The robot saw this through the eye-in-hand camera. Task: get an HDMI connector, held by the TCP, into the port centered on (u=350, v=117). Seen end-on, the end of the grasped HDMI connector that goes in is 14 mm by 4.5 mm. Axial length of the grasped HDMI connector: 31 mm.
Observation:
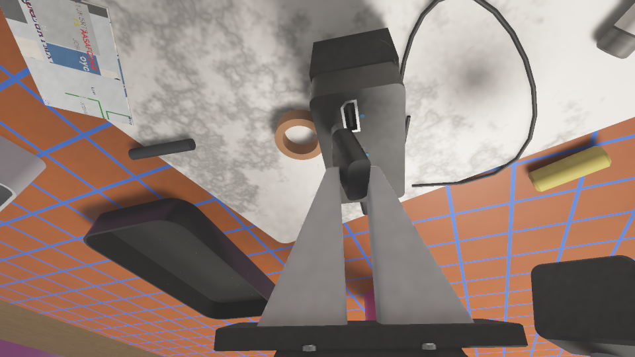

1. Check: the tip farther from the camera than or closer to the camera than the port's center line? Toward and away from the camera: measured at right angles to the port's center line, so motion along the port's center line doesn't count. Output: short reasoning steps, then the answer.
Tip at [335, 136], port at [350, 117]
Gap along the axis ≈ 5.3 mm
Pushed straight in, it lands at [335, 129]
Its miss has a component of 11.8 px farther from the camera
Scale that way ≈ 1.84 px/mm
Offset = 11.8 / 1.84 = 6.4 mm
Answer: farther
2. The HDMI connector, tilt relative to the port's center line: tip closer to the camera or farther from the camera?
farther
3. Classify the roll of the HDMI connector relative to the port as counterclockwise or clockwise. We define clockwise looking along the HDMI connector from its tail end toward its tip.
clockwise
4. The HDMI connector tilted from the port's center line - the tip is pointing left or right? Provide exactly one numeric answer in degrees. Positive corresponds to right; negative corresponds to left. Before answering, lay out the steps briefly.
Tip at [335, 136]
30 mm back along its center line: [358, 180]
If it were straight, that would be at [336, 185]
The difference has a component of 22.3 px right
At about 2.68 px/mm, that's 22.3 / 2.68 = 8.3 mm
Its tail end leans asin(8.3 / 30) = 16° that way, so its tip points left
Answer: -16
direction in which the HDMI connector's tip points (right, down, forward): [-0.23, -0.65, 0.73]
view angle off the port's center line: 34°
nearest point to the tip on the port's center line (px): [350, 124]
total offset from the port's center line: 9.3 mm
